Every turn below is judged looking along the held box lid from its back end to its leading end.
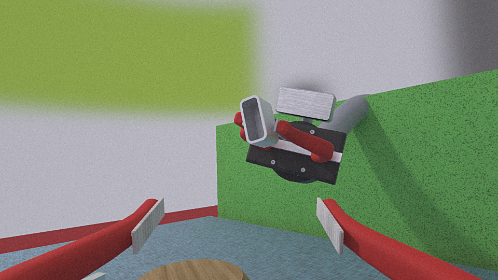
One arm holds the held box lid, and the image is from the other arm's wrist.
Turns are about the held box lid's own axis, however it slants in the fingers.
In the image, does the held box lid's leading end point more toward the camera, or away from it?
toward
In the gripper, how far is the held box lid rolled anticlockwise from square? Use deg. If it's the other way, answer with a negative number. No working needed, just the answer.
-28.2
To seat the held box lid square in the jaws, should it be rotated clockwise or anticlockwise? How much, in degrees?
anticlockwise, 28.2°
